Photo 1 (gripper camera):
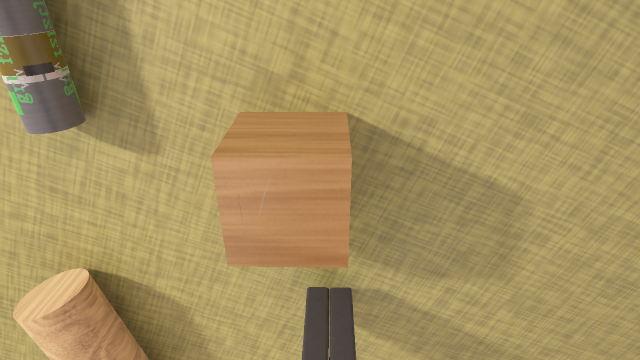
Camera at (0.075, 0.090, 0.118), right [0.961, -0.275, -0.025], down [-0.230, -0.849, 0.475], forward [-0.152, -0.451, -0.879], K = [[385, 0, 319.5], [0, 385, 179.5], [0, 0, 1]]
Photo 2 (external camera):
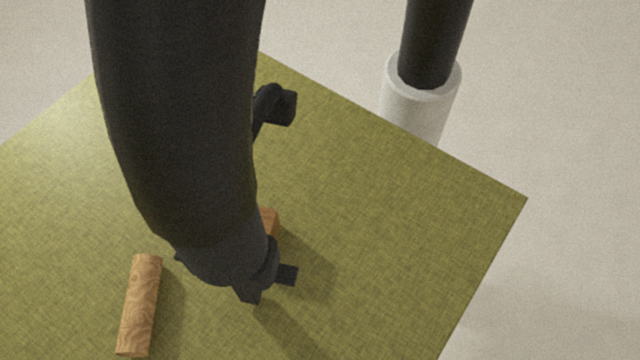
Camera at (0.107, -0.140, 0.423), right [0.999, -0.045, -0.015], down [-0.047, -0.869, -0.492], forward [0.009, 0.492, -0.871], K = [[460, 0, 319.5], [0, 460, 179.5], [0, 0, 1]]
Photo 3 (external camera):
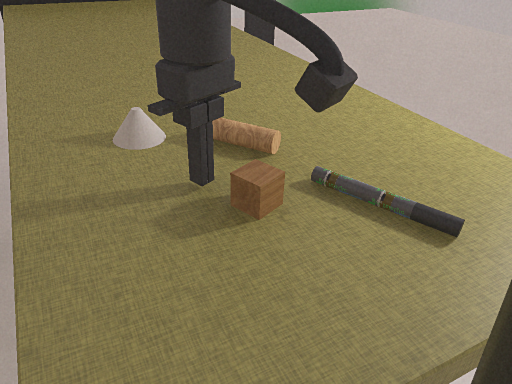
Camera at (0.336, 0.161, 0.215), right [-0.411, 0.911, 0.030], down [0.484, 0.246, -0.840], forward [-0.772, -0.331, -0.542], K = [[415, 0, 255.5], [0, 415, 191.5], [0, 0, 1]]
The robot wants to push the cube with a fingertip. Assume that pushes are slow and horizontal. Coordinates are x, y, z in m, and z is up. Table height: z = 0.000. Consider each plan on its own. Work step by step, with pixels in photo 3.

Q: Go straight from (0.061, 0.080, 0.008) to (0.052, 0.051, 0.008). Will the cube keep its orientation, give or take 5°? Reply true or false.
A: Center of mass: (257, 188)
Path: (295, 217) to (267, 203)
Looking along the push, its line passes 0.001 m left of the center of mass.
That leaves almost no lever to turn it.
Answer: true

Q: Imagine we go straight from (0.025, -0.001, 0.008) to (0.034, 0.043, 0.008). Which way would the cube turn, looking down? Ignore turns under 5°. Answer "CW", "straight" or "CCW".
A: Center of mass: (257, 188)
Path: (230, 175) to (267, 190)
Looking along the push, its line passes 0.015 m left of the center of mass.
Pushing on the left turns it clockwise.
Answer: CW

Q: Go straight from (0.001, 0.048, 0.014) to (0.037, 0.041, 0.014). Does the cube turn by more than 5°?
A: Center of mass: (257, 188)
Path: (285, 170) to (264, 186)
The line of the push goes through the center of mass.
That leaves almost no lever to turn it.
Answer: No

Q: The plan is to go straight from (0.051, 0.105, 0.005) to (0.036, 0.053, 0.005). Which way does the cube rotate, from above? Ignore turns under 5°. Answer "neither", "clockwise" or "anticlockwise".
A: Center of mass: (257, 188)
Path: (326, 221) to (276, 197)
Looking along the push, its line passes 0.015 m right of the center of mass.
Pushing on the right turns it counterclockwise.
Answer: anticlockwise

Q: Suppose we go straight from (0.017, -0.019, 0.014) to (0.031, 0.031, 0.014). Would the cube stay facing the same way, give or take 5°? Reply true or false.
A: Center of mass: (257, 188)
Path: (217, 162) to (257, 180)
Looking along the push, its line passes 0.015 m left of the center of mass.
Pushing on the left turns it clockwise.
Answer: false
